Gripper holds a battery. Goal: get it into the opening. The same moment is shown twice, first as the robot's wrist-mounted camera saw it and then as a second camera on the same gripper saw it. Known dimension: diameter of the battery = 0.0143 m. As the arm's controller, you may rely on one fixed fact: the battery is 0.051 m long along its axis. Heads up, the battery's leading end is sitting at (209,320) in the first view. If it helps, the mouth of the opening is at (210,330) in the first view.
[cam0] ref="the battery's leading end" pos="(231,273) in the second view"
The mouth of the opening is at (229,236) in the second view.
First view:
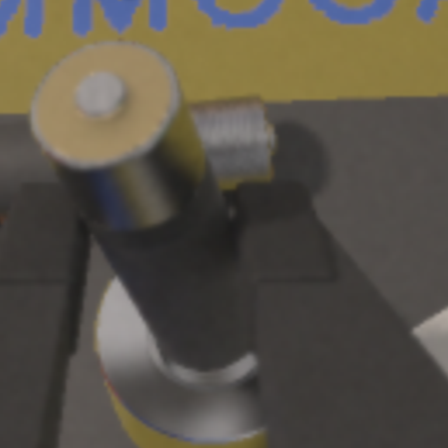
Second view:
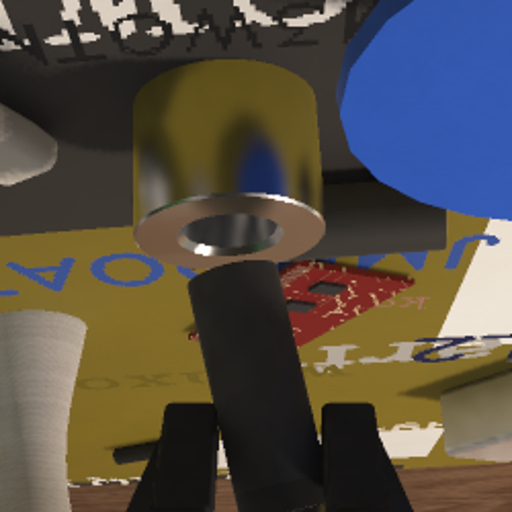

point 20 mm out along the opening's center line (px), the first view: (207,277)
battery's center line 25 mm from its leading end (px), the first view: (164,227)
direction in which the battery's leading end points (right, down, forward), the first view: [0.22, 0.48, 0.85]
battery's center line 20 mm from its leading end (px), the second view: (260,398)
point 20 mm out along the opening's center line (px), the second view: (235,357)
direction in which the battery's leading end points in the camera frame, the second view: [-0.23, -0.97, 0.11]
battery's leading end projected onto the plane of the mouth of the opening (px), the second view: (229,233)
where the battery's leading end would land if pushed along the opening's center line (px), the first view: (210,336)
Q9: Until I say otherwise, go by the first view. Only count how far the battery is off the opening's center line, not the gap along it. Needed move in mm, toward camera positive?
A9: -0.9 mm
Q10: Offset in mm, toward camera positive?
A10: 0.9 mm
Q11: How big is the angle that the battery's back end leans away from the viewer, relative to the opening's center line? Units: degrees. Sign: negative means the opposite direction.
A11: 6.5
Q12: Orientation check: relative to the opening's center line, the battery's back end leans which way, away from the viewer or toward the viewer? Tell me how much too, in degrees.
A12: 6.5° away
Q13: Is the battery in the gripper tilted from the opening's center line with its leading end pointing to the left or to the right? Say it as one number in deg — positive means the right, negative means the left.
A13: 9.8
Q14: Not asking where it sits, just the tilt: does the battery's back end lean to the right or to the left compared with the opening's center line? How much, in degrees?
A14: 9.8° left
